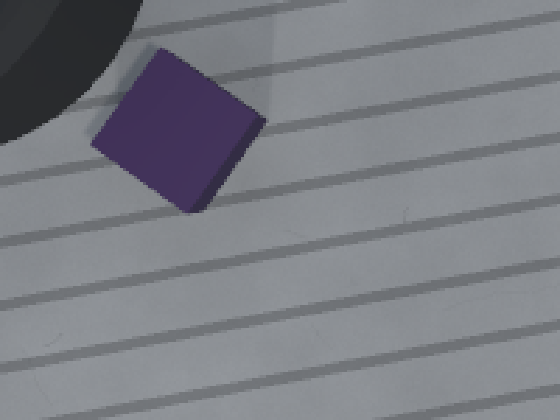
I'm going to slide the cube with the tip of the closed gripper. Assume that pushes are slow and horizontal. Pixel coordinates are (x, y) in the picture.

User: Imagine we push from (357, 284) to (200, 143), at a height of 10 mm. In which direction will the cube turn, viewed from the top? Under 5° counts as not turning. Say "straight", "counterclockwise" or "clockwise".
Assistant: straight
